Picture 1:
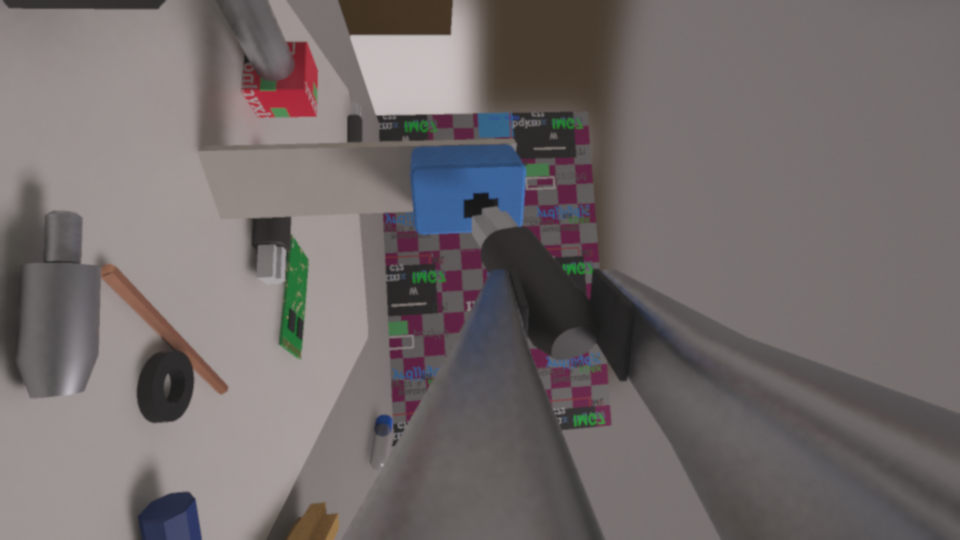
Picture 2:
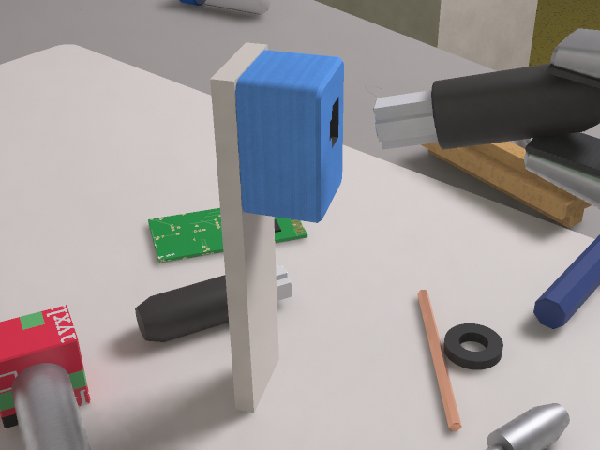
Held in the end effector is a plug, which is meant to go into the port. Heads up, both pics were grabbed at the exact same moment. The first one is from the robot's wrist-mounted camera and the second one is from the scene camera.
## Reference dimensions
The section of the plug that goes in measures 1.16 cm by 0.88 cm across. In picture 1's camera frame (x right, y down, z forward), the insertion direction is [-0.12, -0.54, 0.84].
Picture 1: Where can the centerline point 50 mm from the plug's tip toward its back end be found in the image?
(563,326)

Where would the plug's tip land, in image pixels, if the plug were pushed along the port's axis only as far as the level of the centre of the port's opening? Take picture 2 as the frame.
(335,118)

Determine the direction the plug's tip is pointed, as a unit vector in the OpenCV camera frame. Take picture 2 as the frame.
[-0.95, 0.10, 0.30]

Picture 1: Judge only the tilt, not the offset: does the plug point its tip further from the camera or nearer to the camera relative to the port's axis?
nearer

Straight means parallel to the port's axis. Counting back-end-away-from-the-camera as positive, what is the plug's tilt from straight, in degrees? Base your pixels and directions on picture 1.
8 degrees

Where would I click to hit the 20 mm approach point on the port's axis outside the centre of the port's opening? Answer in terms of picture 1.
(488,235)

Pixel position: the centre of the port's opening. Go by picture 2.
(335,122)

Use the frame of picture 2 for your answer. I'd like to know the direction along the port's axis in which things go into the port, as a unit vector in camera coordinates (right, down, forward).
[-0.96, -0.14, 0.25]

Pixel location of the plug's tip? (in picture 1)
(488,222)

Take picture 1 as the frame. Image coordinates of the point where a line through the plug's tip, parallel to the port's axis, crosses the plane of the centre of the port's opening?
(484,207)

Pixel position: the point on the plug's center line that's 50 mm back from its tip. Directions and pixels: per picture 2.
(582,95)

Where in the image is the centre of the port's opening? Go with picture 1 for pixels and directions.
(480,208)

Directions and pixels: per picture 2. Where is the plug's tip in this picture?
(379,124)

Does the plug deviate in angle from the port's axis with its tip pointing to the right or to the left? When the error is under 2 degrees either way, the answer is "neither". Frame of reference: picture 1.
left

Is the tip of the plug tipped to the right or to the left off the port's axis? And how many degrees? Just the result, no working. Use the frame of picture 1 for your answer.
left, 12 degrees

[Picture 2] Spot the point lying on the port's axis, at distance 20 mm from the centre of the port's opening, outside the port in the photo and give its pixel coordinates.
(410,131)

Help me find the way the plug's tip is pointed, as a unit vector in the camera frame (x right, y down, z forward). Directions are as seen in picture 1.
[-0.34, -0.58, 0.74]
